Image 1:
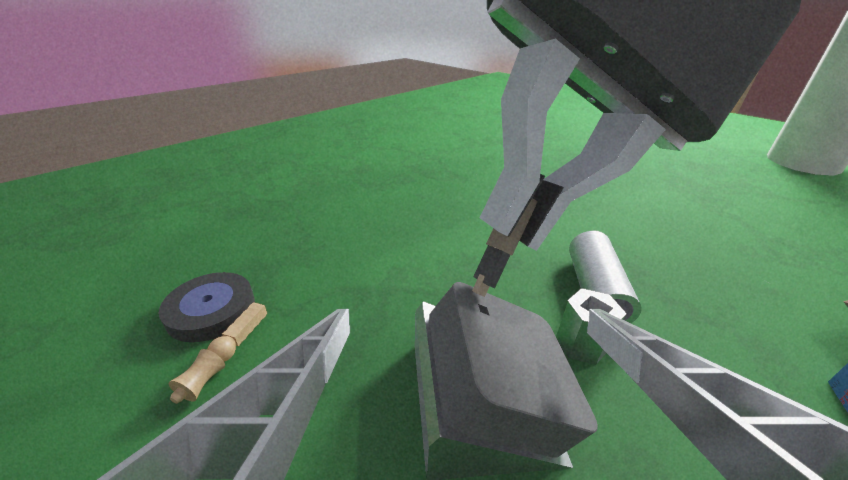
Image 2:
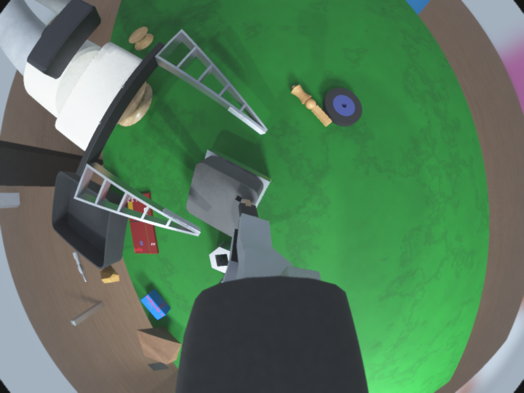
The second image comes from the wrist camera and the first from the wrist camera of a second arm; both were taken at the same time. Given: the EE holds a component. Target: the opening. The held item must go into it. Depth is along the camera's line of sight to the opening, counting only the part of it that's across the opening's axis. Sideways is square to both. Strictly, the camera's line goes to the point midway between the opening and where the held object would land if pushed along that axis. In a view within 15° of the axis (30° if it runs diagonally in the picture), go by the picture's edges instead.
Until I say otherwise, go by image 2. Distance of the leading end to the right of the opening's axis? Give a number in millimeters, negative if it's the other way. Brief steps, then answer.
Leading end at [246, 201], opening at [238, 198]
Gap along the axis ≈ 2.0 mm
Pushed straight in, it lands at [247, 200]
Its miss has a component of 7.8 px to the right
Scale that way ≈ 1.12 px/mm
Offset = 7.8 / 1.12 = 7.0 mm
Final answer: 7.0
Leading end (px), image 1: [478, 293]
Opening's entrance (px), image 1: [483, 309]
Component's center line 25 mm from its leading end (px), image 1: [500, 246]
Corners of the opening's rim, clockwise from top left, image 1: [477, 303], [487, 307], [489, 315], [480, 312]
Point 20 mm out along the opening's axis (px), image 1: [510, 280]
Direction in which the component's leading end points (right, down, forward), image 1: [-0.42, 0.91, 0.03]
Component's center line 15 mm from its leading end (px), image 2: [248, 213]
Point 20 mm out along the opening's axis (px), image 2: [229, 210]
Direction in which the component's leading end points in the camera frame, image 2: [-0.18, -0.62, 0.77]
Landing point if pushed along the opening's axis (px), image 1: [475, 296]
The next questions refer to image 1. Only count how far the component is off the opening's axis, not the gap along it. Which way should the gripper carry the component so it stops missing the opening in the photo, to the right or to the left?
It should carry it to the right.
